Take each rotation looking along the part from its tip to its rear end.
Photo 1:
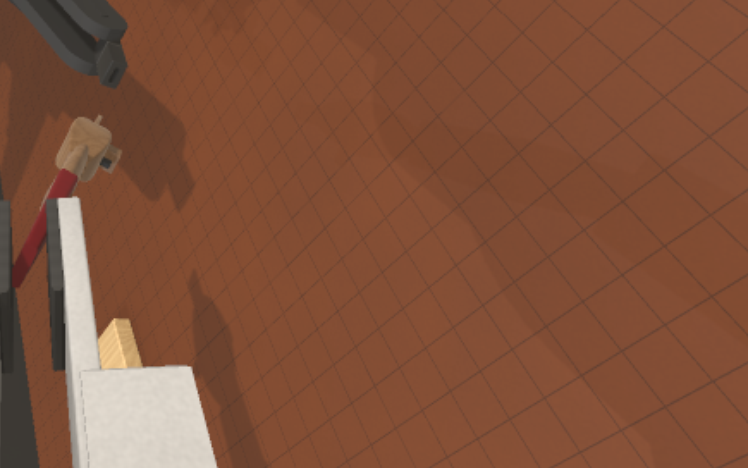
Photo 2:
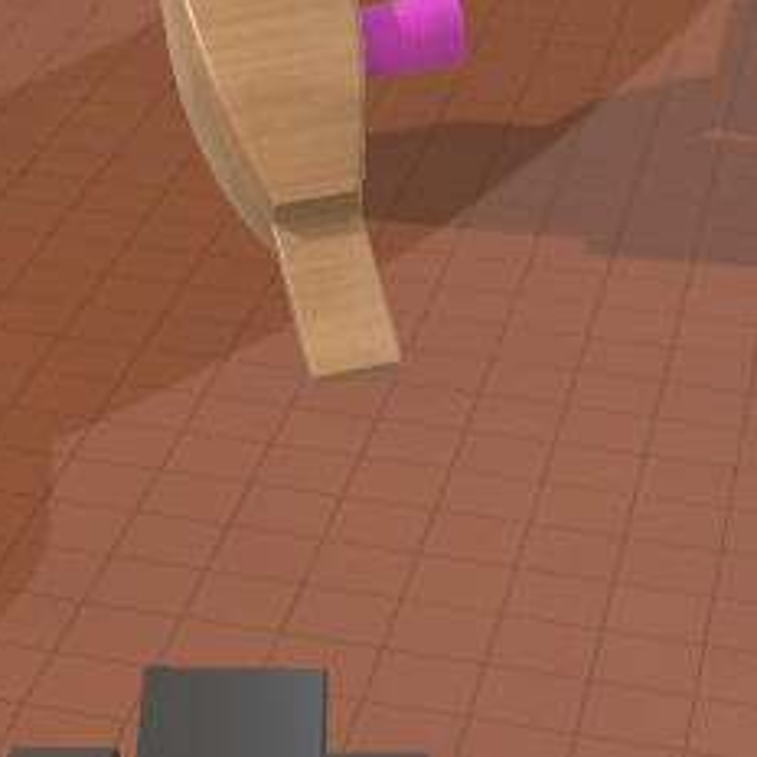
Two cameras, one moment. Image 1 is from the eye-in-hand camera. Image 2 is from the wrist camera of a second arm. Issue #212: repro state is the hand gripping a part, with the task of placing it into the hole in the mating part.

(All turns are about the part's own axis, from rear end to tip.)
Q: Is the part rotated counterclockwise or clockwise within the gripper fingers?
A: Counterclockwise
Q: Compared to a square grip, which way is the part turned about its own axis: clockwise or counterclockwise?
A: Counterclockwise
